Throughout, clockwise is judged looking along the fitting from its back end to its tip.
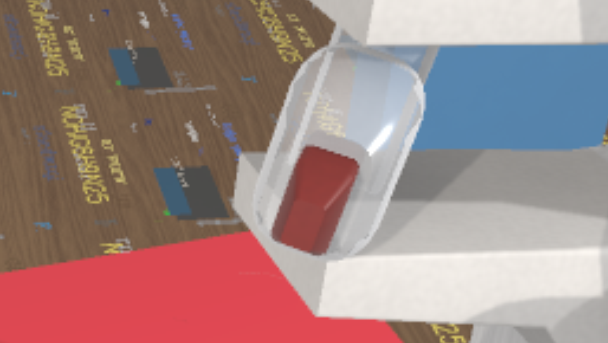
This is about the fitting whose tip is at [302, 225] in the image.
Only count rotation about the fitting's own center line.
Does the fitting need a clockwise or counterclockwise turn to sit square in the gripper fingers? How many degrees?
10.2° clockwise
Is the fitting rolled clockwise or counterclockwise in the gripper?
counterclockwise
